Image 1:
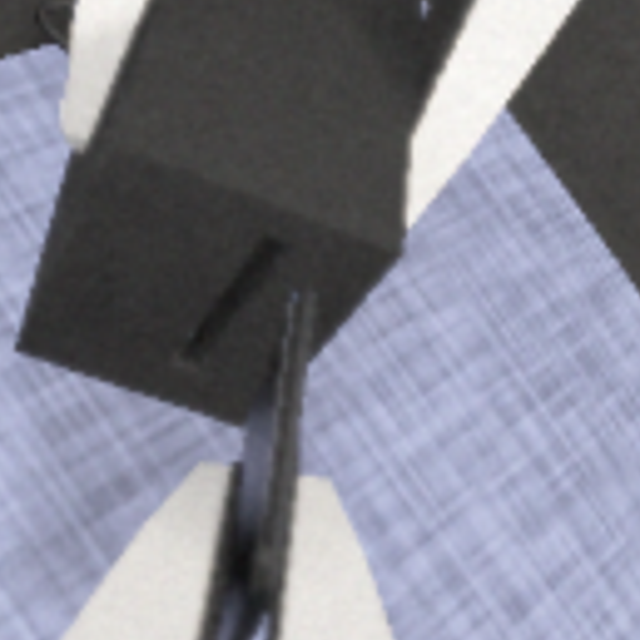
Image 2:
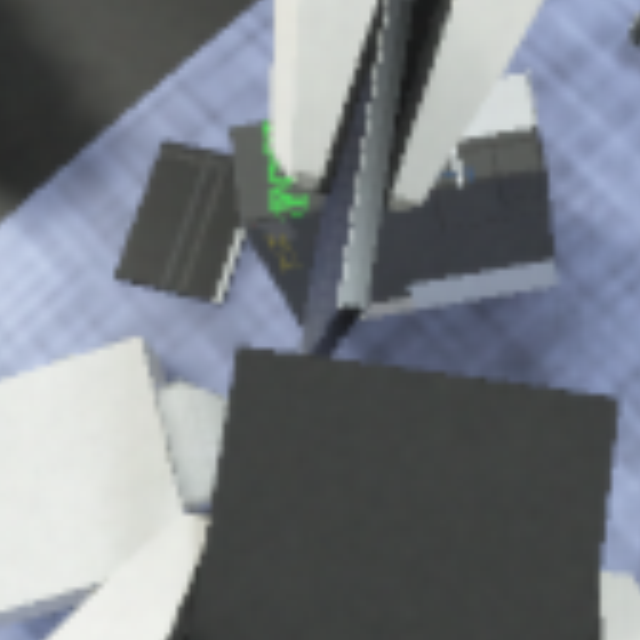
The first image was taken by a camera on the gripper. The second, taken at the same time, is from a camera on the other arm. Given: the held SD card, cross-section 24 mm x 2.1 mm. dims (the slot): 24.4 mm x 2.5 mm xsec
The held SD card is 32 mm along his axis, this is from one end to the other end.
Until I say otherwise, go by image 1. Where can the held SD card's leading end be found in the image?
(279, 359)
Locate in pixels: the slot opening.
(228, 308)
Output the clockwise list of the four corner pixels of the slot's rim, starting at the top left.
(264, 237), (287, 246), (197, 369), (176, 362)
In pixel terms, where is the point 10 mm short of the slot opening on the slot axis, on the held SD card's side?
(215, 386)
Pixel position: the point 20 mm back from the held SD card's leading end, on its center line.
(255, 529)
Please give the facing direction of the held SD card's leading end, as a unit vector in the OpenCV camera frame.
[0.11, -0.85, 0.52]
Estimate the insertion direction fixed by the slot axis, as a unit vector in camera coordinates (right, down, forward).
[0.11, -0.85, 0.52]
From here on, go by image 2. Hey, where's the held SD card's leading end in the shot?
(327, 344)
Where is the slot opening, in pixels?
(385, 416)
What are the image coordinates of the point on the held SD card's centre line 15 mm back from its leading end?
(353, 185)
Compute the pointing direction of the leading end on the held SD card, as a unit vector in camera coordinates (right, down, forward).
[-0.14, 0.98, -0.17]
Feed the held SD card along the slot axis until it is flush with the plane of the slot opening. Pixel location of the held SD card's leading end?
(318, 403)
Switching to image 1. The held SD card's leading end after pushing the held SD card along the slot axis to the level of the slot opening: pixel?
(285, 318)
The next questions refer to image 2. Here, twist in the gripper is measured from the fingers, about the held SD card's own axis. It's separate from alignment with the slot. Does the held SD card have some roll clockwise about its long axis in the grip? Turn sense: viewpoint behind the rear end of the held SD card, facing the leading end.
yes
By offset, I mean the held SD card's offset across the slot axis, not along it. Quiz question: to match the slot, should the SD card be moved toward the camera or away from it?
Away from it
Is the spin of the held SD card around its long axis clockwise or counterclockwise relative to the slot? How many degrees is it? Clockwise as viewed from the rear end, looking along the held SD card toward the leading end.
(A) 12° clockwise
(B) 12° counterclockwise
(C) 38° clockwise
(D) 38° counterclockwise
B
